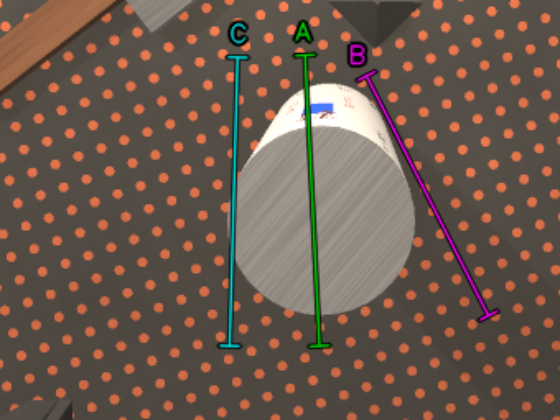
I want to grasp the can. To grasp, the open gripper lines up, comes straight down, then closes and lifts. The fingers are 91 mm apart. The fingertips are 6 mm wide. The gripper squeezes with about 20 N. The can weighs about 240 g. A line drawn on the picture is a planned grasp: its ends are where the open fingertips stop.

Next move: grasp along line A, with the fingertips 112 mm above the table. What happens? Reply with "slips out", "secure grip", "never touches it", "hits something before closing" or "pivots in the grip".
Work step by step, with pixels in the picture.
Open fingertips: (305, 55) and (319, 345)
Way in: clear.
The fingers overlap it by 22 mm from their tips.
Width at the pads: 52 mm
Once gripped, the pads press on it head-on.
Weight: about 240 g
Center of mass: (325, 171), 3 mm horizontally from the middle of where it's gripped
The pads can hold that.
Answer: secure grip
